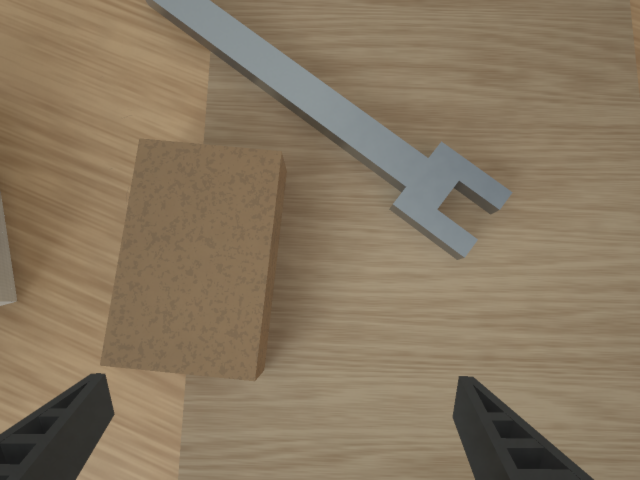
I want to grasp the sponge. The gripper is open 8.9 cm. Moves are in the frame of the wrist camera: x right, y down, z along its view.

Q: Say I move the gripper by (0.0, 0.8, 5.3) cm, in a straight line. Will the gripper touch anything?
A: No

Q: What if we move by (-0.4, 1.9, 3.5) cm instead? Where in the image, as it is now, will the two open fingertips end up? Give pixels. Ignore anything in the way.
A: (151, 410) and (409, 412)

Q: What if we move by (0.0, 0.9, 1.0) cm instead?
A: (128, 413) and (443, 416)

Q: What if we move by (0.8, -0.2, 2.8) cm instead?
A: (179, 356) and (450, 358)

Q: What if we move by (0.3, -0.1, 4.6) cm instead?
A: (183, 344) and (422, 346)

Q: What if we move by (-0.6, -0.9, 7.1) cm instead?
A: (182, 311) and (387, 313)

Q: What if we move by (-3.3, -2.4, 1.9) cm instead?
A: (35, 291) and (327, 293)
